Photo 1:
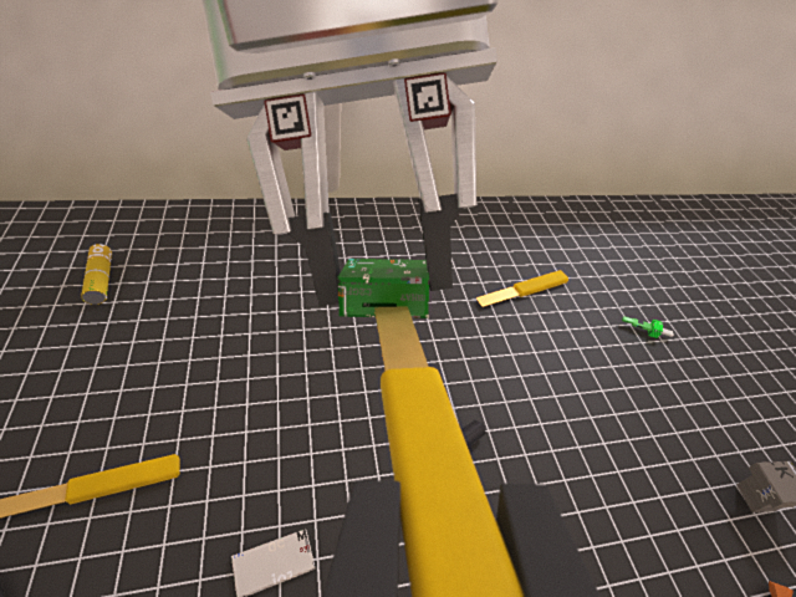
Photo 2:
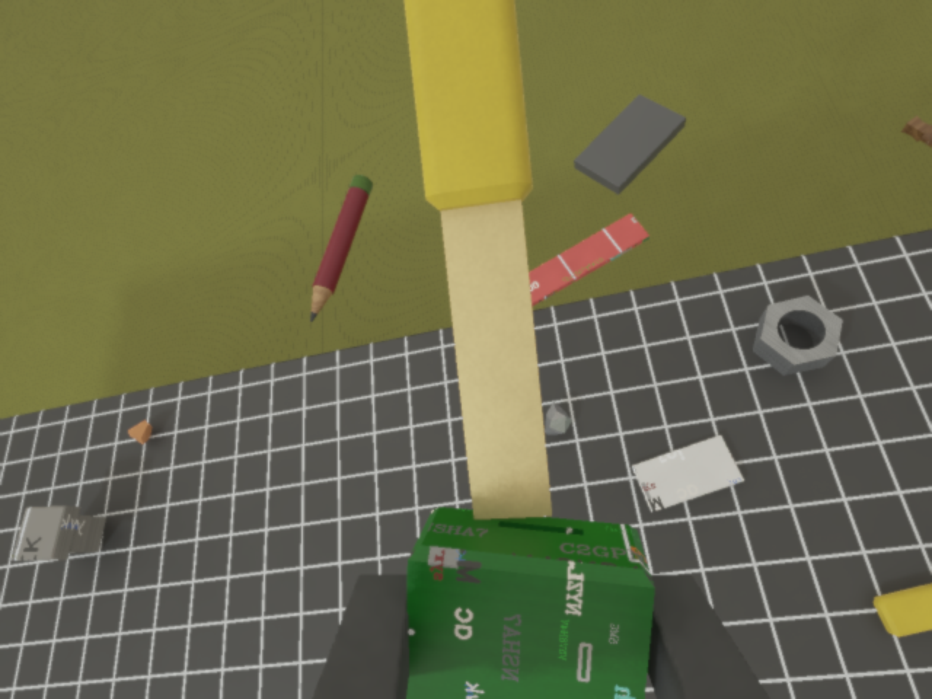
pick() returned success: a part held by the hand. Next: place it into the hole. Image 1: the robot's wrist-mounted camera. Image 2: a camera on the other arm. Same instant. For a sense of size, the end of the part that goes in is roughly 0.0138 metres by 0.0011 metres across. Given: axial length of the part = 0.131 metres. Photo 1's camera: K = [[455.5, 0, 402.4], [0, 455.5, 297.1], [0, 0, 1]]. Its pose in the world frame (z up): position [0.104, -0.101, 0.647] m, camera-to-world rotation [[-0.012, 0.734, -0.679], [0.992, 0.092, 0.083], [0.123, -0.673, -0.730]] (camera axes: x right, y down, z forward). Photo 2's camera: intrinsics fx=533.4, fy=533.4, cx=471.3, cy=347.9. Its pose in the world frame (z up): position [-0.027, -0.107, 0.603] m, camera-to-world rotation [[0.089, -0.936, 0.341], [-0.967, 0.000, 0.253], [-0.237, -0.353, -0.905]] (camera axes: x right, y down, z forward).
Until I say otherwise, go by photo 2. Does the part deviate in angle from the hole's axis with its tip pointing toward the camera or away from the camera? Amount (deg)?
toward, 5°
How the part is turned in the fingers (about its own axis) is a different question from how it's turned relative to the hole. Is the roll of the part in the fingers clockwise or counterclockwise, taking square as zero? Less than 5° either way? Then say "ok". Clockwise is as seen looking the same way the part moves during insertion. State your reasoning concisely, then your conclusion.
Across its tip, its midline runs from (474, 518) to (552, 515)
Square in the fingers, that would run from (474, 518) to (552, 515)
So it's rolled about 0°
So: ok
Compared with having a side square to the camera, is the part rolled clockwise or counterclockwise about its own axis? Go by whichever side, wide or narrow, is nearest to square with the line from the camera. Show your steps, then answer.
Across its tip, its midline runs from (474, 518) to (552, 515)
Square to the camera, that would run from (474, 520) to (551, 513)
So it's rolled about 7° clockwise
So: clockwise
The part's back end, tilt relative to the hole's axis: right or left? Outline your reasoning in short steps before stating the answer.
Tip at (512, 517)
50 mm back along its center line: (483, 231)
If it were straight, that would be at (525, 226)
The difference has a component of 43.2 px left
At about 6.05 px/mm, that's 43.2 / 6.05 = 7.1 mm
Its back end leans asin(7.1 / 50) = 8° that way, so its tip points right
So: left
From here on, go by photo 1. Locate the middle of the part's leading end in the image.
(390, 307)
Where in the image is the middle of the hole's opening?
(379, 305)
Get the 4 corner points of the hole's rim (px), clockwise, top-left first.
(361, 302), (396, 303), (396, 307), (361, 307)
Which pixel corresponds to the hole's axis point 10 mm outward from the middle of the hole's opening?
(377, 313)
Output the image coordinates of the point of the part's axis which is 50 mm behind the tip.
(407, 370)
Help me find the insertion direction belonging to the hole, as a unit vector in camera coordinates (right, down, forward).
[0.02, -0.30, 0.95]
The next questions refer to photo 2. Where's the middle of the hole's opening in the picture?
(540, 528)
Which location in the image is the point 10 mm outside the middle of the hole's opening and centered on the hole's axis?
(543, 473)
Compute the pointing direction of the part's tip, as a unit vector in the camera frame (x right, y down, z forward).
[0.10, 0.99, 0.06]
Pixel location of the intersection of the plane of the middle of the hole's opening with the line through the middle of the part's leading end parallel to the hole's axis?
(512, 523)
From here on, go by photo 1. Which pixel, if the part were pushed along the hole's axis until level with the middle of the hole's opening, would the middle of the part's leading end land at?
(391, 306)
